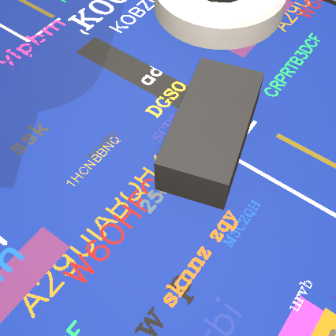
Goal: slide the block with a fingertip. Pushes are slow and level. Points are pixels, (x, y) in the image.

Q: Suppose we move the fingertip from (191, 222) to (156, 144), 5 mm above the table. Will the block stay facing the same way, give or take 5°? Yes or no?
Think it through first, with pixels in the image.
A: In the image, it goes mostly up.
The center of mass is at (211, 128). Projected to the push's height, it's at (210, 136).
The push's line passes left of the center of mass.
Pushing up, left of the center of mass, turns it clockwise.
Answer: No
